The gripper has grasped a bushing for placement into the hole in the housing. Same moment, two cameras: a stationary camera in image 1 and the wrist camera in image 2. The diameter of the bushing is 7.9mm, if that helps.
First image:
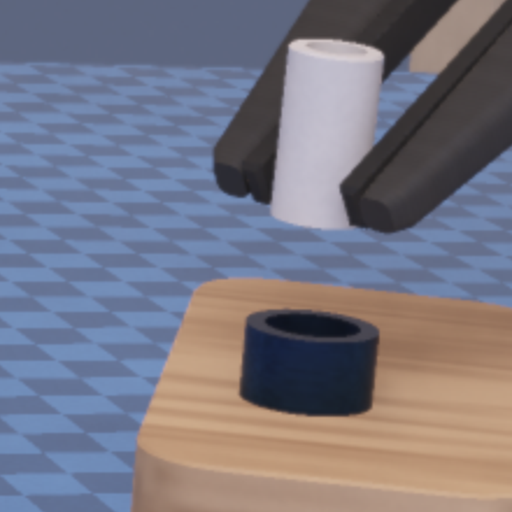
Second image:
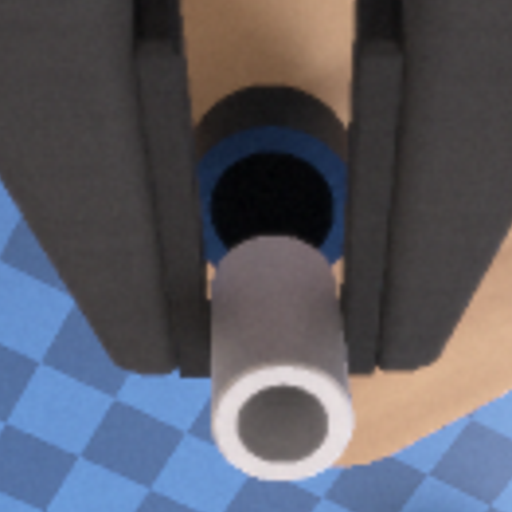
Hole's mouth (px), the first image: (312, 325)
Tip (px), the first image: (317, 217)
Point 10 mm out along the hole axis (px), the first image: (324, 209)
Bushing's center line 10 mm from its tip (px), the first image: (331, 99)
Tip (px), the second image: (274, 294)
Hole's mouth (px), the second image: (272, 210)
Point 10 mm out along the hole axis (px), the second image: (274, 287)
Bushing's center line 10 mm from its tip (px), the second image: (280, 383)
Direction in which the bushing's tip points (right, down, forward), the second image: [-0.08, -0.66, 0.74]
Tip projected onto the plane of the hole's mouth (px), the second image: (272, 222)
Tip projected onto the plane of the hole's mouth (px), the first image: (306, 326)
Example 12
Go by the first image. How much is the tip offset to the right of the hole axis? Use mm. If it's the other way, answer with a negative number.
-0.5
